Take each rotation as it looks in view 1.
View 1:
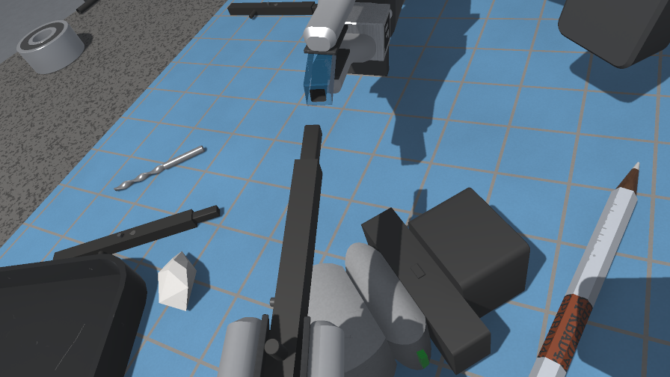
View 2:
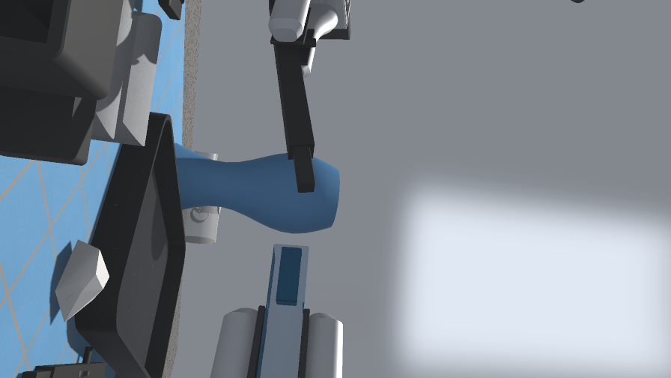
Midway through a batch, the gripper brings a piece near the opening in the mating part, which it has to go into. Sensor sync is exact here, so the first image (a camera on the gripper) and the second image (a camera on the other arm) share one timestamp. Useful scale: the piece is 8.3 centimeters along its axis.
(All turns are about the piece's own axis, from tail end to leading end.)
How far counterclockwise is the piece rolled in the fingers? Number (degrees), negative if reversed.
+13

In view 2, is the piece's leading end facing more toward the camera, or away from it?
Toward
